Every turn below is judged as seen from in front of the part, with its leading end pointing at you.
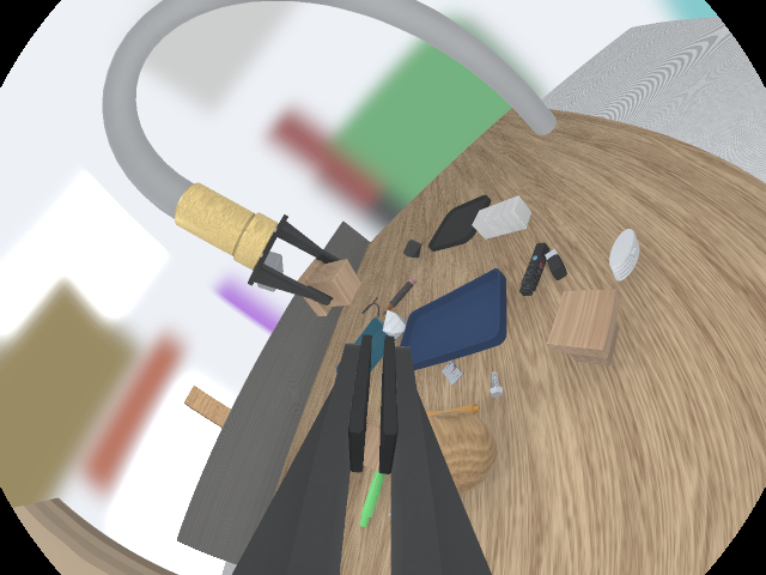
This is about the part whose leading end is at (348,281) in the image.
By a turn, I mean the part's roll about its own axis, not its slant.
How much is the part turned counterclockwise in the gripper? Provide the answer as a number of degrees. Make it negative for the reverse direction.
-16

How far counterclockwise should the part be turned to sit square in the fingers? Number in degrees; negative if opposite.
16
